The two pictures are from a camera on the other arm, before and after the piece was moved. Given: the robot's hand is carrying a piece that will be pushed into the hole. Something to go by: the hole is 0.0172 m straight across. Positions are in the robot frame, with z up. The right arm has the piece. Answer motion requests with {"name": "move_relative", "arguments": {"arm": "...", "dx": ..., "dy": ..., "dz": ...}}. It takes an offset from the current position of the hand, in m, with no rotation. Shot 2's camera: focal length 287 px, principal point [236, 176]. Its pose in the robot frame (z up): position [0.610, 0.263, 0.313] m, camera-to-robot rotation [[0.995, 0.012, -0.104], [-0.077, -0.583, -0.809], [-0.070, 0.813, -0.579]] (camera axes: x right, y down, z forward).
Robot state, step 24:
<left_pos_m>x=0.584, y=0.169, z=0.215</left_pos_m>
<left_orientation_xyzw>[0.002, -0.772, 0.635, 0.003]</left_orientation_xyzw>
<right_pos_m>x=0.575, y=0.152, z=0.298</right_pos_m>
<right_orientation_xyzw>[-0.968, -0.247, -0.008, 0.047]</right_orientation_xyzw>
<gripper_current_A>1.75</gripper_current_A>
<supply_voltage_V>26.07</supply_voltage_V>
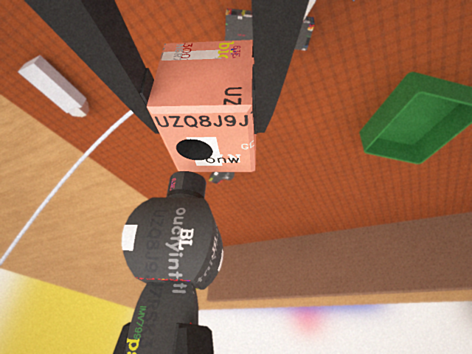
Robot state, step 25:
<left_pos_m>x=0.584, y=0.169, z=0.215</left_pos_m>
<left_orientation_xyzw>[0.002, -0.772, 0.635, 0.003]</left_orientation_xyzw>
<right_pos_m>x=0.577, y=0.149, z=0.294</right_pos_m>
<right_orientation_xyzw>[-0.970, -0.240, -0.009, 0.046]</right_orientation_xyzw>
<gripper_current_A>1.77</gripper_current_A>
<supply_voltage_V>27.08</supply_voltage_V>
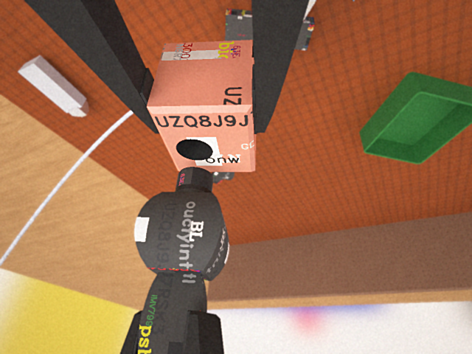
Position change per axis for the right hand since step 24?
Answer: x=0.002, y=-0.003, z=-0.004
